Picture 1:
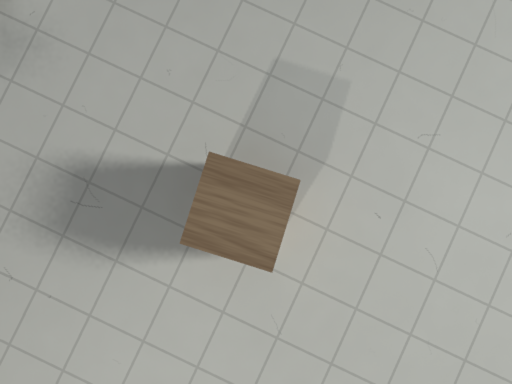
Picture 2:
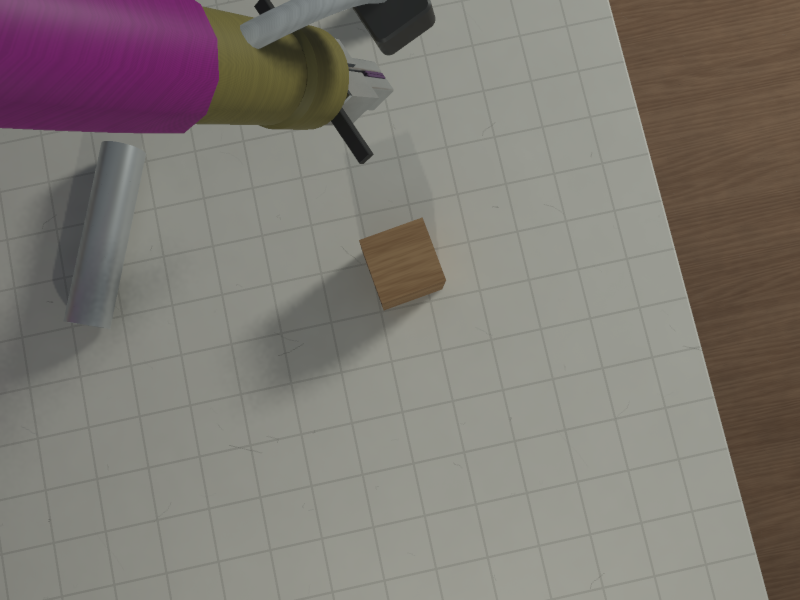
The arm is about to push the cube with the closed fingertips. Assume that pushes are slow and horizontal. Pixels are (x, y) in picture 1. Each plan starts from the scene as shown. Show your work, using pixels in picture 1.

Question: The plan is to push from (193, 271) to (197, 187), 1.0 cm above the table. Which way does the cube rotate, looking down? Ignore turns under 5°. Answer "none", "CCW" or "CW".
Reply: Center of mass: (242, 210)
Looking along the push, its line passes 3.1 cm left of the center of mass.
Pushing on the left turns it clockwise.
Answer: CW

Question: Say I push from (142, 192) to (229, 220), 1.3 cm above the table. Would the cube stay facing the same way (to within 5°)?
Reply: Center of mass: (242, 210)
Looking along the push, its line passes 0.9 cm right of the center of mass.
Pushing on the right turns it counterclockwise.
Answer: No.

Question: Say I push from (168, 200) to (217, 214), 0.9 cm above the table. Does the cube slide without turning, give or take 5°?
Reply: Center of mass: (242, 210)
Looking along the push, its line passes 0.8 cm right of the center of mass.
Pushing on the right turns it counterclockwise.
Answer: No.

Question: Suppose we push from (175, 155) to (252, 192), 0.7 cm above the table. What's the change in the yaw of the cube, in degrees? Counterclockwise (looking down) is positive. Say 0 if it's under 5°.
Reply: Center of mass: (242, 210)
Looking along the push, its line passes 1.3 cm left of the center of mass.
Pushing on the left turns it clockwise.
Answer: -23
